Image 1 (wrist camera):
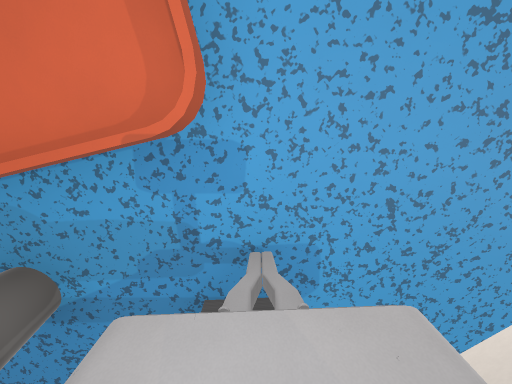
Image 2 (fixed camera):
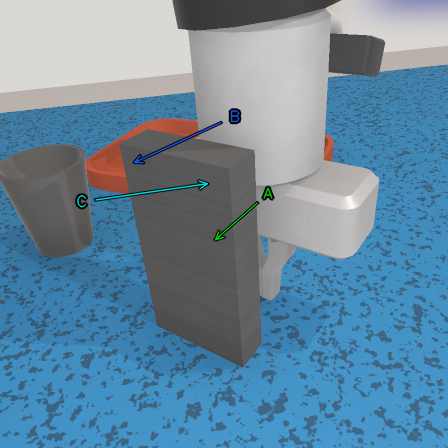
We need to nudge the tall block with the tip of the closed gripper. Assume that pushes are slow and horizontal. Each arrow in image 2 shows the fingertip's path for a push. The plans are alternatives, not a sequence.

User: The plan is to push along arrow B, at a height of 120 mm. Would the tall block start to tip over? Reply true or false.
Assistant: true

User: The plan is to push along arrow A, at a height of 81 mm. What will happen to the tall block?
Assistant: It starts to tip over.
